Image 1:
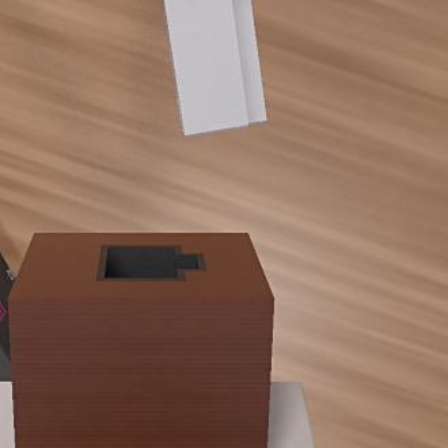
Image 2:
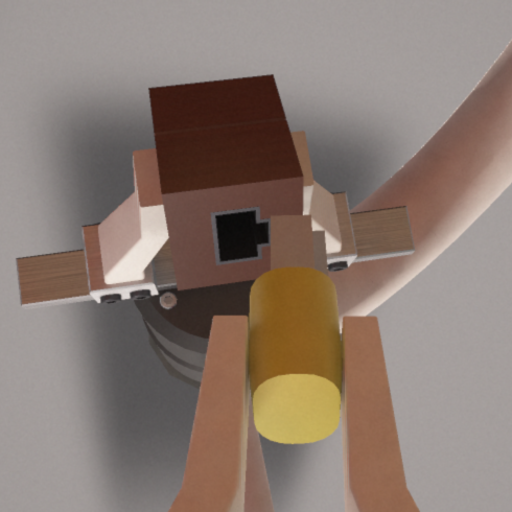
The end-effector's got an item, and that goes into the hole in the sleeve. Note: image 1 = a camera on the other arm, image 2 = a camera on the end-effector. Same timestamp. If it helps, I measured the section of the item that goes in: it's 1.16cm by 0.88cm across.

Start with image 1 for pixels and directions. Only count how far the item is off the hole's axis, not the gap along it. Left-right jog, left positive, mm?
7 mm
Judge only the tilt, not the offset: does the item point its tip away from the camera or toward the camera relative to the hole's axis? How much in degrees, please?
Toward, 6 deg
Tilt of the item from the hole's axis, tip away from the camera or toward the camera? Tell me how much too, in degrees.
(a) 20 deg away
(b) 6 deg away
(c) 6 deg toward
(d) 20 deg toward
c
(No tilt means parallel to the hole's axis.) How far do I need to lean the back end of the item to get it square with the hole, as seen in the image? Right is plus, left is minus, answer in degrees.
10°
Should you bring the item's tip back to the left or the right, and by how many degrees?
The left, 10°
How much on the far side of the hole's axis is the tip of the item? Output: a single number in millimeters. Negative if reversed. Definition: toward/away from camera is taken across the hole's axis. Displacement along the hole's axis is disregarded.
10
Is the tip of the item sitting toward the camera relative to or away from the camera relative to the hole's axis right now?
Away
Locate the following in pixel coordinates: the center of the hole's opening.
(141, 262)
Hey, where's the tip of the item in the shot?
(213, 130)
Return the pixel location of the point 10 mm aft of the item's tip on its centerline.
(199, 34)
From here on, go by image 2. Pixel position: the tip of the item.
(291, 241)
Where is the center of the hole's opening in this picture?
(237, 236)
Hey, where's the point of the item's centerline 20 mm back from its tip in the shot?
(294, 328)
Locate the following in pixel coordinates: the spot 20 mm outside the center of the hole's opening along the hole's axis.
(254, 320)
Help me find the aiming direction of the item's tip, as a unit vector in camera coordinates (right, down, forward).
[-0.03, -0.68, 0.73]
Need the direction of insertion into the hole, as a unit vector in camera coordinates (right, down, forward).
[-0.20, -0.74, 0.64]
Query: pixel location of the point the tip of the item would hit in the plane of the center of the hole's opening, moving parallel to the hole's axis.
(278, 193)
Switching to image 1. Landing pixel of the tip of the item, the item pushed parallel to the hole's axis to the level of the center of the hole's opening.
(211, 239)
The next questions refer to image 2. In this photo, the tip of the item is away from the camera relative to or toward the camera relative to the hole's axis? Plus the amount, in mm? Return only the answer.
Toward, 8 mm
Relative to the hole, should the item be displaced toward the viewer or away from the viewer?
Away from the viewer
